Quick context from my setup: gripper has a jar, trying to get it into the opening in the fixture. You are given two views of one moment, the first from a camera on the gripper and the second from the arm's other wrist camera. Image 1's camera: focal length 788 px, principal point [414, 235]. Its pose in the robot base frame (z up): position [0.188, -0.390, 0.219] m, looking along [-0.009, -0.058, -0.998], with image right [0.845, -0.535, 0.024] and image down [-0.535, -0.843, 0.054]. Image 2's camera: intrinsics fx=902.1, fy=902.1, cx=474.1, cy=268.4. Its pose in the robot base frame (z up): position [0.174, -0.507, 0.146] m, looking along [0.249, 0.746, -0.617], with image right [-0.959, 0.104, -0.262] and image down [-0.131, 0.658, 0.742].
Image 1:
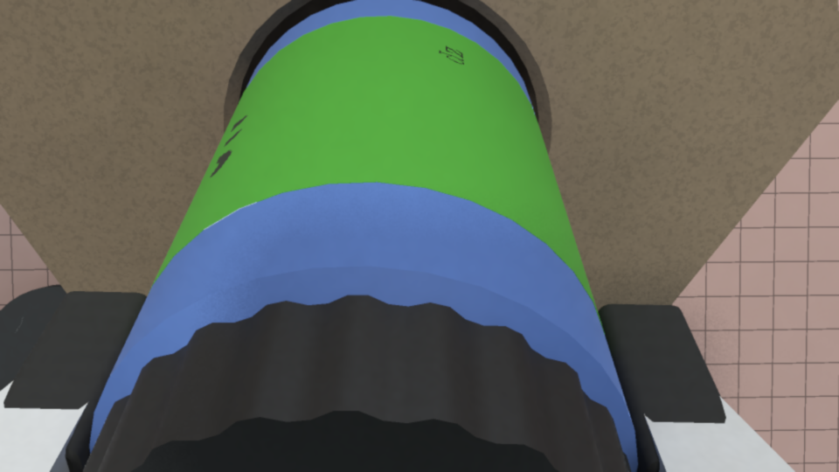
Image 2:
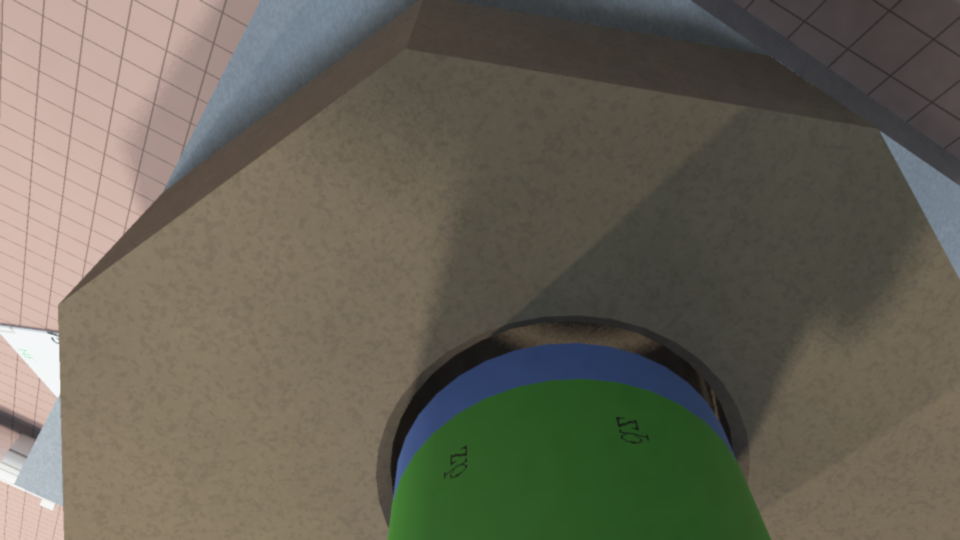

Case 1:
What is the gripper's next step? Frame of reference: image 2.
It's lined up and straight, so push it straight in.
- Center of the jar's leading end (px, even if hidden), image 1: [388, 140]
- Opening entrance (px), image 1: [388, 139]
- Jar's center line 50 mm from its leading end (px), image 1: [376, 322]
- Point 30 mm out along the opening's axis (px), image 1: [381, 232]
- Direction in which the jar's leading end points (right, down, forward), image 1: [0.00, -0.54, 0.84]
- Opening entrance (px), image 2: [562, 480]
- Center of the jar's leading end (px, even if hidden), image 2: [562, 481]
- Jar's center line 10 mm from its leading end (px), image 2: [568, 525]
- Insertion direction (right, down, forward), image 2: [0.00, -0.42, 0.91]
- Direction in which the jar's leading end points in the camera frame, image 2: [0.00, -0.42, 0.91]
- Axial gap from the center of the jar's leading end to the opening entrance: 0.2 mm
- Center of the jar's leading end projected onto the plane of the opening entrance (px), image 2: [562, 480]
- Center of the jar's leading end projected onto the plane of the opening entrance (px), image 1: [388, 139]
